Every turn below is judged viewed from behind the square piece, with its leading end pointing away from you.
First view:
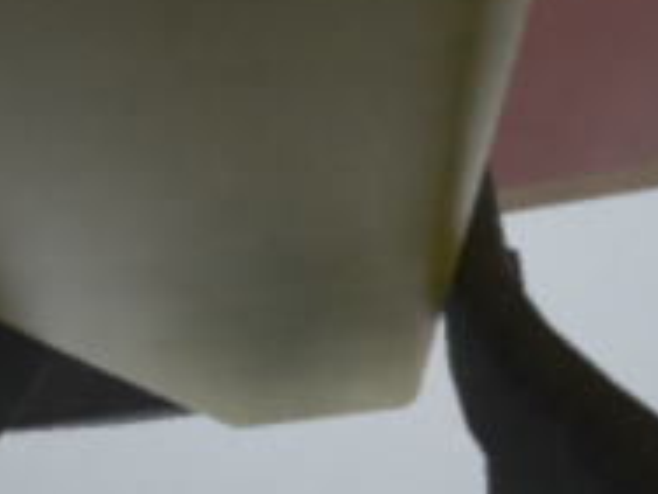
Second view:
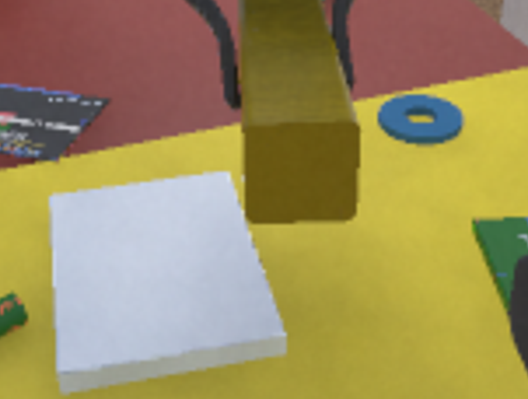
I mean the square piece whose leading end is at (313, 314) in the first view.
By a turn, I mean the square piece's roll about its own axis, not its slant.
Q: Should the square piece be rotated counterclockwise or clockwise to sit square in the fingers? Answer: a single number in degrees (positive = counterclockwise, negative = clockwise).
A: -7
